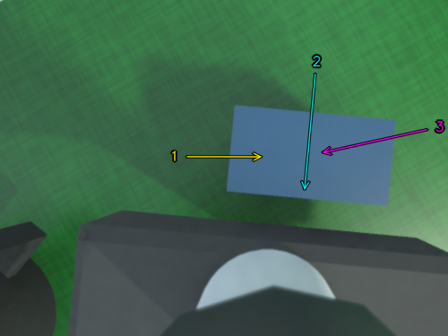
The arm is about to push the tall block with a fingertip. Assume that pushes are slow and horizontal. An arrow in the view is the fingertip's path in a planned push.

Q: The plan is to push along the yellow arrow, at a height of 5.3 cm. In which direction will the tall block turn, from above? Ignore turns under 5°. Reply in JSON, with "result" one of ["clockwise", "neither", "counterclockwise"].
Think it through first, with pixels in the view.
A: The push goes from (186, 156) to (260, 156).
In the view, it goes mostly right.
The center of mass is at (299, 157).
The push's line passes through the center of mass.
Pushing right, through the center of mass, slides it with almost no turn.
Answer: {"result": "neither"}
